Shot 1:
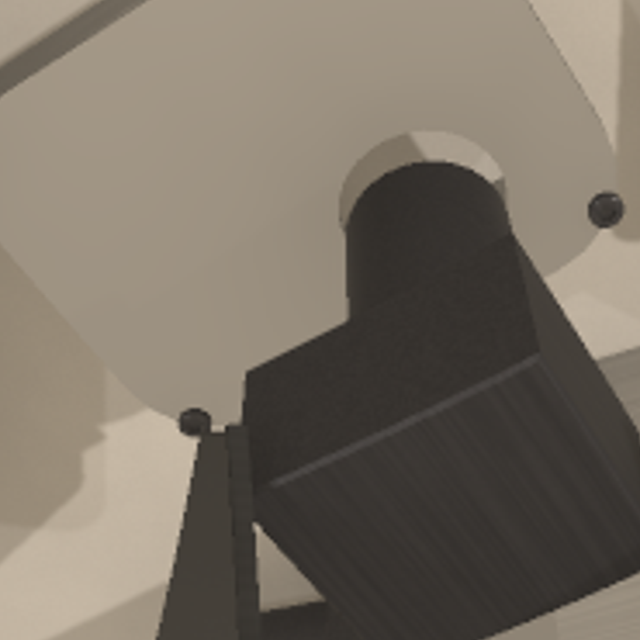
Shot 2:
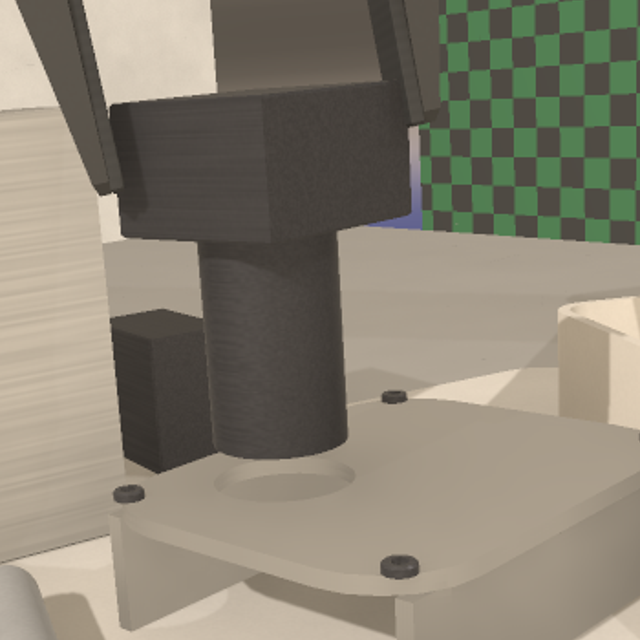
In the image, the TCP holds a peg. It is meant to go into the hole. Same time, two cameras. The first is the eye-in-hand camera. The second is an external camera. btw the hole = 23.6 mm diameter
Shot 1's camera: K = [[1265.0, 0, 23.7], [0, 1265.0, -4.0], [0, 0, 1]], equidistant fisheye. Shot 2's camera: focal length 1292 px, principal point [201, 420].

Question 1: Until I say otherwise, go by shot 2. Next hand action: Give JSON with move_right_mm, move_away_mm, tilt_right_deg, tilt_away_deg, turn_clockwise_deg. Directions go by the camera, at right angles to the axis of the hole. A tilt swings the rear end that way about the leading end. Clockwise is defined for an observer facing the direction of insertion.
{"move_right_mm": 0.2, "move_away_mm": -0.2, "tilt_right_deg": 0, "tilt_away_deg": 0, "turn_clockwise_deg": 0}
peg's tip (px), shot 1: [427, 233]
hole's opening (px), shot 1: [423, 206]
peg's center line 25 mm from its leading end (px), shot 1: [442, 347]
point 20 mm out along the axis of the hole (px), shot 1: [434, 289]
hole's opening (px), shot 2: [284, 478]
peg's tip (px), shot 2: [280, 439]
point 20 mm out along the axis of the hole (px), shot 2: [276, 361]
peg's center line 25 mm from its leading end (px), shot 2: [270, 289]
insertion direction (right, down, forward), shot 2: [0.08, 0.96, 0.26]
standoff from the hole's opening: 6.7 mm
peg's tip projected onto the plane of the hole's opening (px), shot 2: [283, 478]
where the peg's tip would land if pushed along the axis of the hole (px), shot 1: [424, 207]
